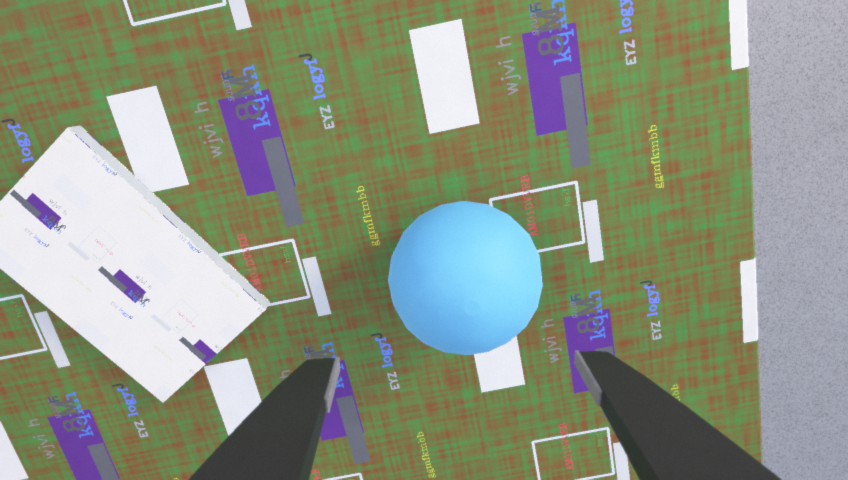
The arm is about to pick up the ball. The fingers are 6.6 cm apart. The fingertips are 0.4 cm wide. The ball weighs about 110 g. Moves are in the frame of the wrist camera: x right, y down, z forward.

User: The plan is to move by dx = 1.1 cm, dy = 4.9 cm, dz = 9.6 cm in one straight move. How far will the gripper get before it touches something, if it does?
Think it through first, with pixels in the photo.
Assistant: Path of the gripper's tip: (457, 360) to (468, 422)
Height above the table: 14.0 cm to 6.3 cm
Nothing is in the way.
Answer: All the way

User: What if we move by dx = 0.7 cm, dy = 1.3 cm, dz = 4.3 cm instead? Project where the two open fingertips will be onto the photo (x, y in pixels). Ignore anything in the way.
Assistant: (378, 373) and (562, 368)

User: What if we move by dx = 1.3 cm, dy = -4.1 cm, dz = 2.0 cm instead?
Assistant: (389, 221) and (597, 216)

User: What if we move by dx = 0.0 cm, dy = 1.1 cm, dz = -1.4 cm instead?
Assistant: (331, 419) and (589, 412)

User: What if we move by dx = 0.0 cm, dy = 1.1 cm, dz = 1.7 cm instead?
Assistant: (348, 387) and (559, 381)
